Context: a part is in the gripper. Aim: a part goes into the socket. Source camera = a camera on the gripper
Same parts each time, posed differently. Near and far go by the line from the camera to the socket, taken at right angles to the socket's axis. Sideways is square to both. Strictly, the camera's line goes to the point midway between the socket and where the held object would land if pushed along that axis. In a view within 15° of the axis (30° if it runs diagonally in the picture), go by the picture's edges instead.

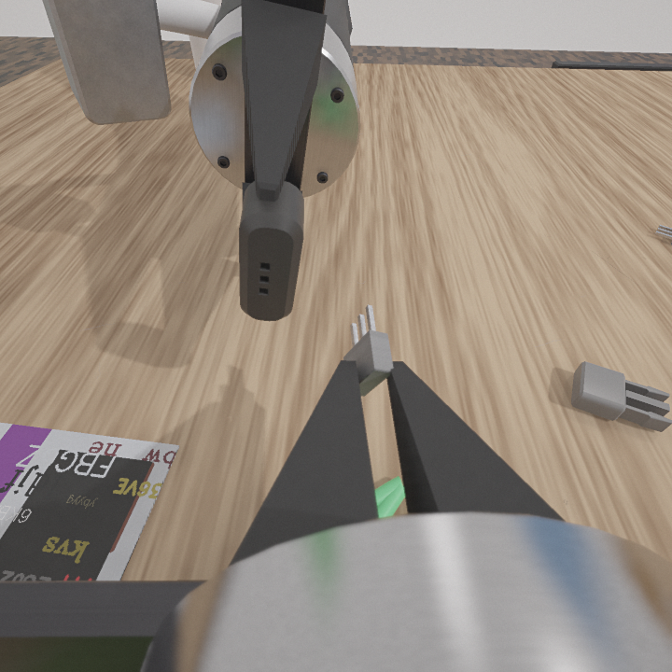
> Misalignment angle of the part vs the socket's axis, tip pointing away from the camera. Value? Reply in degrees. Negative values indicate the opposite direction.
-2
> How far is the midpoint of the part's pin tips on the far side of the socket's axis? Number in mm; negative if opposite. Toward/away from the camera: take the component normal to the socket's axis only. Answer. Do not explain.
14.7
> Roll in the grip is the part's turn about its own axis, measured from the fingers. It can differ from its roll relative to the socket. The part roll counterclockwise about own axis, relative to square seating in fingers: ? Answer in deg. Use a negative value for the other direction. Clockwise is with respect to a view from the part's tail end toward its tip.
-24
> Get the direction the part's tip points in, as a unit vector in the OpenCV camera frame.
[-0.07, -0.84, 0.53]
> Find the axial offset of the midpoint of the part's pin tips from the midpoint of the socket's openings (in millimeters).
1.2

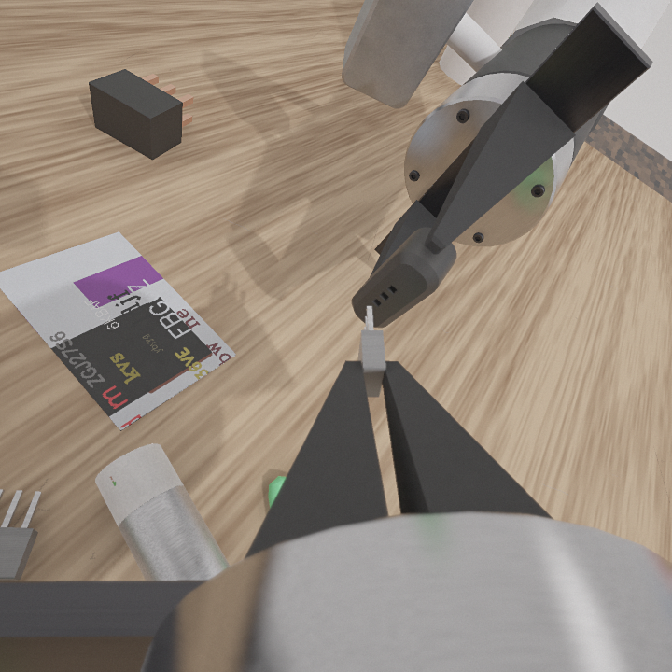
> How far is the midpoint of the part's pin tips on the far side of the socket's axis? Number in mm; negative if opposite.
0.1
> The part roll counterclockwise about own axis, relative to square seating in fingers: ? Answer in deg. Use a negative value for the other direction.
0
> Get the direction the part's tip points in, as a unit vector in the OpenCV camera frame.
[-0.01, -0.81, 0.59]
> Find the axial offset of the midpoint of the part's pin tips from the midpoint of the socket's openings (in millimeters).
10.9

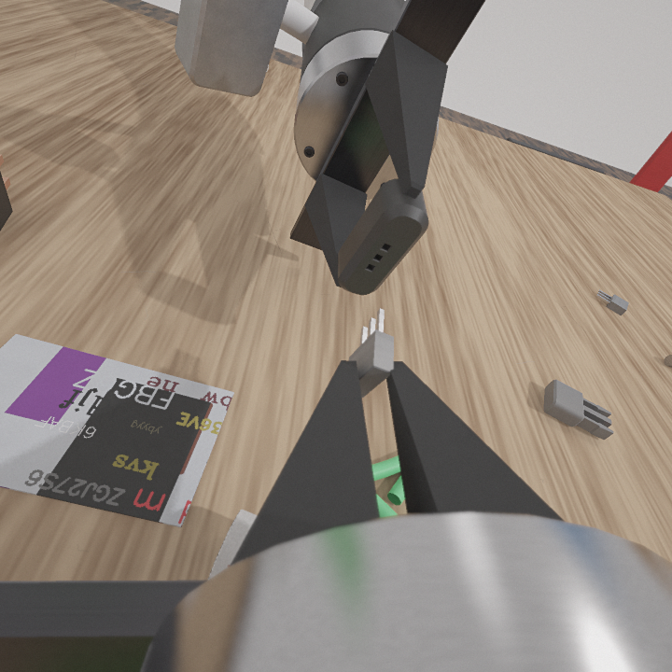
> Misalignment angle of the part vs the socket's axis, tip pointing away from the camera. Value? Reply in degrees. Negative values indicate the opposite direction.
3
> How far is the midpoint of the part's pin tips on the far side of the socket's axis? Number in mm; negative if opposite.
4.5
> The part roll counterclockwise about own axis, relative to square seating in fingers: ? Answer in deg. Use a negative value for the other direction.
-25
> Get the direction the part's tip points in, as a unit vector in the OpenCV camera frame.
[0.10, -0.78, 0.61]
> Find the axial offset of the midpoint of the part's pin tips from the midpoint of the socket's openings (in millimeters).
22.8
